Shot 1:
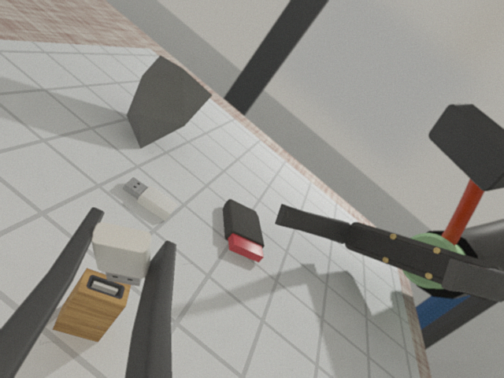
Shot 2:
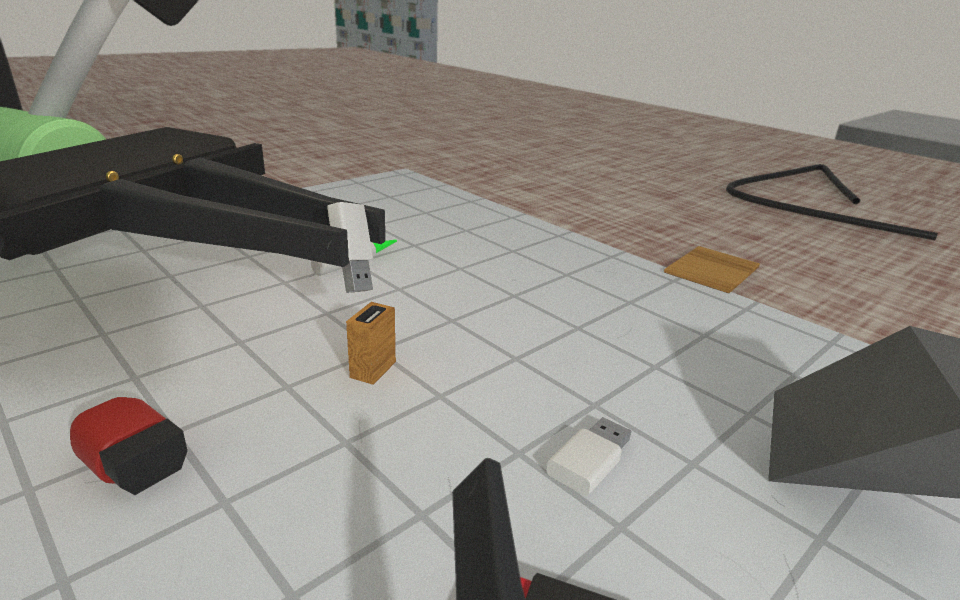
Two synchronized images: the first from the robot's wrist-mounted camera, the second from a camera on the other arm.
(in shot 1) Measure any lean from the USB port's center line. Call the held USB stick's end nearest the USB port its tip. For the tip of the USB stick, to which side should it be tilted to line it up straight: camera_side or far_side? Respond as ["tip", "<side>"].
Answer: ["tip", "camera_side"]
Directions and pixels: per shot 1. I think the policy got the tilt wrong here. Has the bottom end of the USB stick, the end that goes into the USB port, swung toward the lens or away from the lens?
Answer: away
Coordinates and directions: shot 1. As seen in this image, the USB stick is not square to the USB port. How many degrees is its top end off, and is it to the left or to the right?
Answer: 13.8 degrees, to the left
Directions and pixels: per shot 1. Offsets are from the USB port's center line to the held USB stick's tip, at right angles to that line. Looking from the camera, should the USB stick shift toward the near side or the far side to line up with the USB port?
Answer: Far side
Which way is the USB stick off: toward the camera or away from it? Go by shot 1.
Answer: Toward the camera, 1.6 mm.
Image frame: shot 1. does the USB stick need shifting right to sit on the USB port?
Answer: no
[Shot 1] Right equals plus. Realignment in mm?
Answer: -3.8 mm
